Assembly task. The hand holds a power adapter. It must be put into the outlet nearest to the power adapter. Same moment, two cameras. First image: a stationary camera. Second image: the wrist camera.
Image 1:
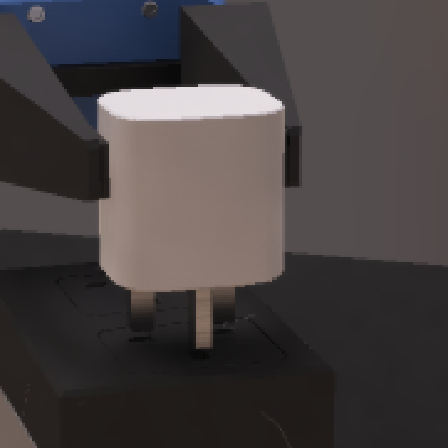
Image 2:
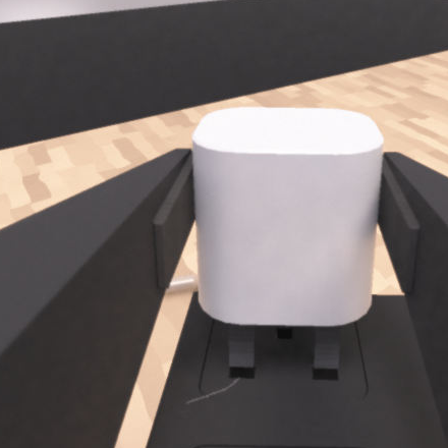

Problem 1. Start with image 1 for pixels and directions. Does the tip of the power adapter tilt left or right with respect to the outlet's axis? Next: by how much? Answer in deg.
0 deg
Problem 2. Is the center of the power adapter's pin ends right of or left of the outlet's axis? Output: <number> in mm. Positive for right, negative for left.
0
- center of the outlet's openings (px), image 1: [191, 345]
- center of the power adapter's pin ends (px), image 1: [191, 336]
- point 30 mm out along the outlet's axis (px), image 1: [190, 234]
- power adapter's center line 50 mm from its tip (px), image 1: [190, 149]
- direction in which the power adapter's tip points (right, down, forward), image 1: [-0.02, 0.95, 0.30]
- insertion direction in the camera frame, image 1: [-0.02, 0.95, 0.30]
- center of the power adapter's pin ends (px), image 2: [284, 338]
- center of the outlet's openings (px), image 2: [284, 345]
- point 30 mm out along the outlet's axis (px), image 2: [285, 252]
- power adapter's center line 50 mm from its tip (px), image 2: [287, 173]
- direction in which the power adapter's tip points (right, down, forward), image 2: [-0.02, 0.96, 0.29]
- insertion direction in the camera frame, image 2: [-0.02, 0.96, 0.29]
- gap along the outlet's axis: 2 mm
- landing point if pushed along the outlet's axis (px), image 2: [284, 345]
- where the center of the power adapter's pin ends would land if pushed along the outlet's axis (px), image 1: [191, 345]
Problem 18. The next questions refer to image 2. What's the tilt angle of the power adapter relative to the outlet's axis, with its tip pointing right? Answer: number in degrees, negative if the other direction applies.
0
